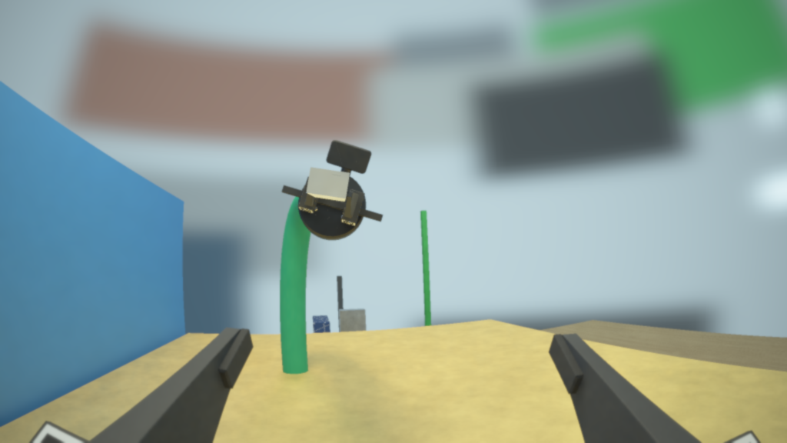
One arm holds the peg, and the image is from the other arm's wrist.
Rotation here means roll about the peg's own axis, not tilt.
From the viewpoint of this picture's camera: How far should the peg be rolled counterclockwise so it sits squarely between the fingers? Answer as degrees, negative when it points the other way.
-8
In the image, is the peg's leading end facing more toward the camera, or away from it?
toward
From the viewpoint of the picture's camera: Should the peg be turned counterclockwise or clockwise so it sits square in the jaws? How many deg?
clockwise, 8°
